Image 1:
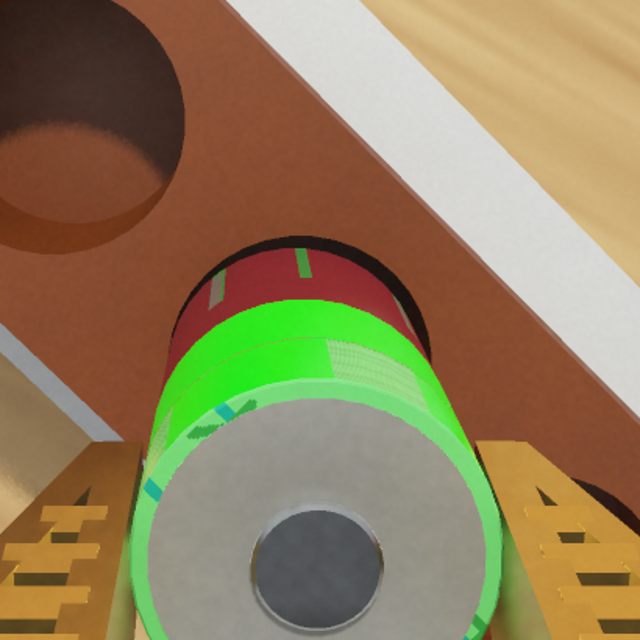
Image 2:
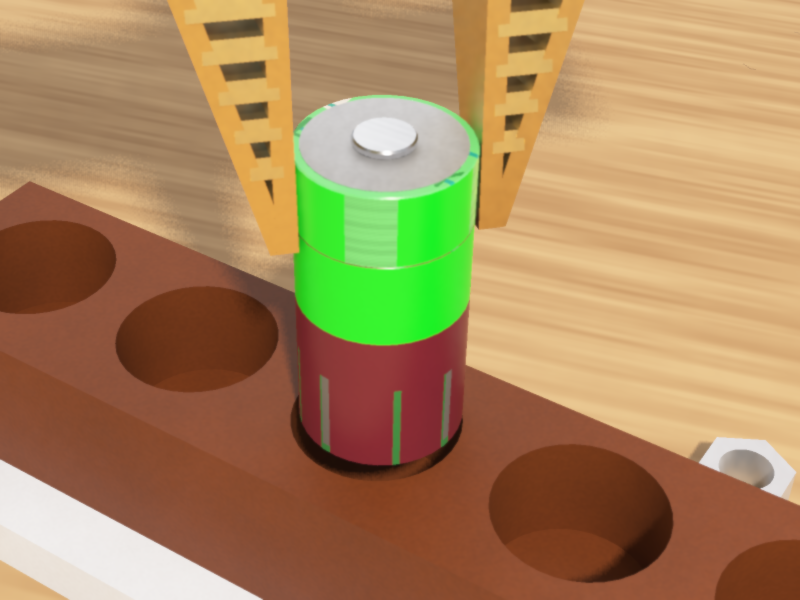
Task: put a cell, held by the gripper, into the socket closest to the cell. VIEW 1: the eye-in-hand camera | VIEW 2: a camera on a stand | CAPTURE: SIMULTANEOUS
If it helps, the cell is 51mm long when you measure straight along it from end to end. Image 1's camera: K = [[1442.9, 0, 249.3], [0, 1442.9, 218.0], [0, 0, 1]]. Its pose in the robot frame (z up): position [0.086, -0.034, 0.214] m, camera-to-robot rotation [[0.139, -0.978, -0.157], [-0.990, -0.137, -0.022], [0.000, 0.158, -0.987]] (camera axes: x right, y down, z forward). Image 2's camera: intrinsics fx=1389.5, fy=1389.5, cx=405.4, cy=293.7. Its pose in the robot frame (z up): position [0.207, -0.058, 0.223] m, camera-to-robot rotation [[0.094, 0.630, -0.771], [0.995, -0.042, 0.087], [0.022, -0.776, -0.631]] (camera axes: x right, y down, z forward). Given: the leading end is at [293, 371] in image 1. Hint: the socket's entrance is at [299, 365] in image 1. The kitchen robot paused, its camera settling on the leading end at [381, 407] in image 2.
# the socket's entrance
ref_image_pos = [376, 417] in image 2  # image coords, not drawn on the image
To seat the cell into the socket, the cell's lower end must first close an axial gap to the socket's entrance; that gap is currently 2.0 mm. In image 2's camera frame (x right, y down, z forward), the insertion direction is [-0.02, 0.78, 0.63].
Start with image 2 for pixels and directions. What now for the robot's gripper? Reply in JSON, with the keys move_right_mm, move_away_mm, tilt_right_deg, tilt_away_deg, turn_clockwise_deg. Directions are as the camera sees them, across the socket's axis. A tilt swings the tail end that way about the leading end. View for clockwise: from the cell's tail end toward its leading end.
{"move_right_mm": -0.7, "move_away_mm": -0.2, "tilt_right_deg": 0, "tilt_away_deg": 0, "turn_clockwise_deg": 0}
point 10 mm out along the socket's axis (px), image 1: [303, 392]
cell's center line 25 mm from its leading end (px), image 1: [302, 447]
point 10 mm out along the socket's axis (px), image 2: [377, 371]
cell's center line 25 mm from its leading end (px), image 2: [382, 285]
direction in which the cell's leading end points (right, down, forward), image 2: [-0.02, 0.78, 0.63]
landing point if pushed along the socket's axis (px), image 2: [380, 416]
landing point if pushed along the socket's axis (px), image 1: [293, 366]
